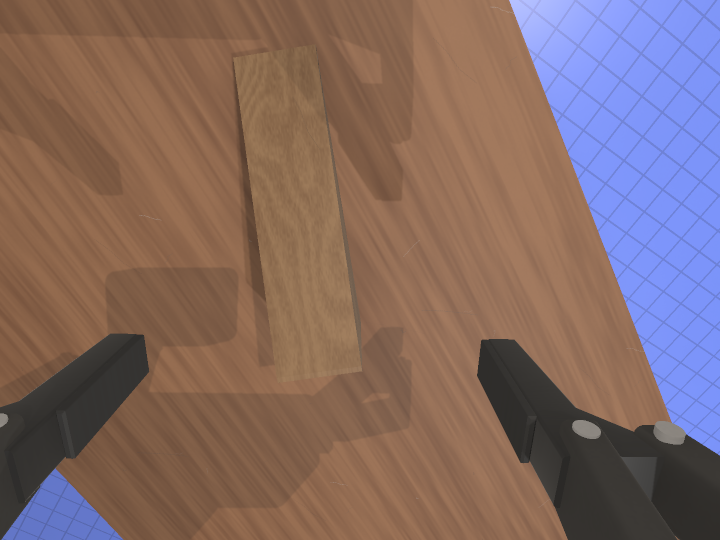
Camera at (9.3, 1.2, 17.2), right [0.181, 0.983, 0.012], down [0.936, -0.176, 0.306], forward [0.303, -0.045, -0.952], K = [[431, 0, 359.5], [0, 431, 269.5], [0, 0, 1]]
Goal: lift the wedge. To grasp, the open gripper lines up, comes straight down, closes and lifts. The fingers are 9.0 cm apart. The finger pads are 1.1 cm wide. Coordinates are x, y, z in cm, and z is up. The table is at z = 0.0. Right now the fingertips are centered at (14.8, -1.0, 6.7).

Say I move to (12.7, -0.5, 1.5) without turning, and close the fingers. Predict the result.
It's held firmly, and lifts cleanly.
